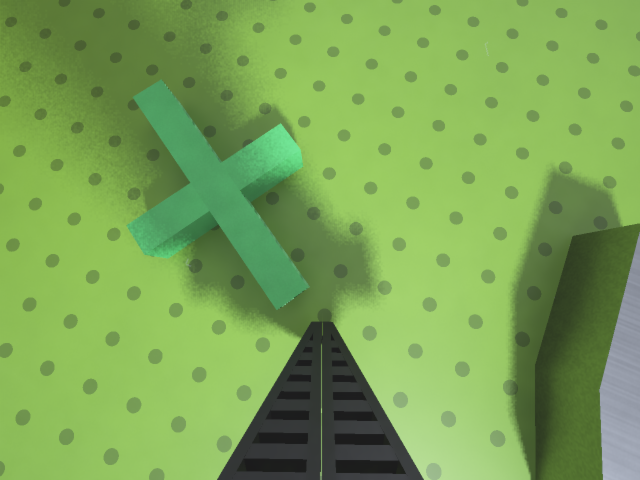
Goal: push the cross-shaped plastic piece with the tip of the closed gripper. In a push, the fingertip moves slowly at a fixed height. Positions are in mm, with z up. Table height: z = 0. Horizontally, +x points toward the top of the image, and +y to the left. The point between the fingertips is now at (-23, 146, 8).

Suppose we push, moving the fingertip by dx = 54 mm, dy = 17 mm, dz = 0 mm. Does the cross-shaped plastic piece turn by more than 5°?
Yes

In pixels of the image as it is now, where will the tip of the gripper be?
(286, 219)

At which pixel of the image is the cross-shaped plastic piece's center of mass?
(222, 193)
